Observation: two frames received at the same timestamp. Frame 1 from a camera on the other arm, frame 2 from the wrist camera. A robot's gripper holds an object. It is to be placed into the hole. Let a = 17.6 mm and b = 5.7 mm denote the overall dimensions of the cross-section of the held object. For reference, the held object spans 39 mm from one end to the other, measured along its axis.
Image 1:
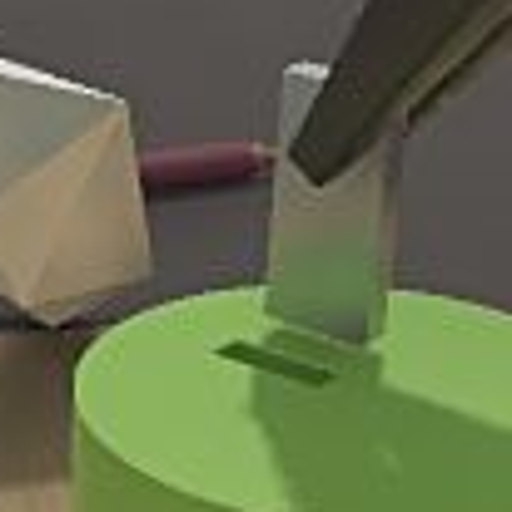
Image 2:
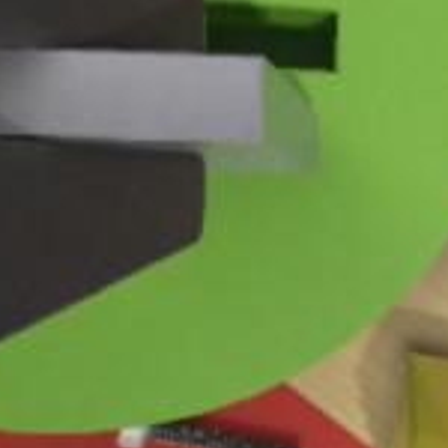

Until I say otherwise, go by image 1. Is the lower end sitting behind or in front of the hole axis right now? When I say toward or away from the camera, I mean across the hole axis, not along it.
behind
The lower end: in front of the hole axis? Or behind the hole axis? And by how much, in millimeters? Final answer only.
behind, 9 mm
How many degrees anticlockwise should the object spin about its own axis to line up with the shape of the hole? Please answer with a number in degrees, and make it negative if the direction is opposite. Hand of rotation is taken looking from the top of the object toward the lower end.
-1.0
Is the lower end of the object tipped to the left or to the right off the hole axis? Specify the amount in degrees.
left, 1.3 deg
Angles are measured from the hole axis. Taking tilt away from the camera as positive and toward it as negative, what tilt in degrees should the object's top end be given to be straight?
+2.1°
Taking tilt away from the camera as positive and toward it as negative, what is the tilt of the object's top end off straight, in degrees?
-2.1°
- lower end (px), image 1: (323, 325)
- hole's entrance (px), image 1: (276, 362)
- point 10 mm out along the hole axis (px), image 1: (280, 299)
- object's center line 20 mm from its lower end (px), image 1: (335, 202)
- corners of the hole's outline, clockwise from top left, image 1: (213, 352), (237, 339), (341, 372), (318, 386)
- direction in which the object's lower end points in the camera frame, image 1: [-0.08, 0.97, 0.23]
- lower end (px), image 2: (221, 142)
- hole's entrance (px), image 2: (238, 34)
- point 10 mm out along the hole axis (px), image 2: (225, 18)
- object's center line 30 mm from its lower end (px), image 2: (144, 109)
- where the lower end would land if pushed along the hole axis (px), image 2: (224, 143)
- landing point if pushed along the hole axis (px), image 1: (322, 340)
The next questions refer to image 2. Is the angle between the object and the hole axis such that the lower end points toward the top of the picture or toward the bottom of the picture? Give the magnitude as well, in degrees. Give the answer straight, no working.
down, 1.1 deg
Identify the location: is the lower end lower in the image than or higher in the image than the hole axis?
lower
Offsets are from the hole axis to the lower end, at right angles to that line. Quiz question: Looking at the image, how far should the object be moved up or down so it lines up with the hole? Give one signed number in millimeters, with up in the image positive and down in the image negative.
+11 mm
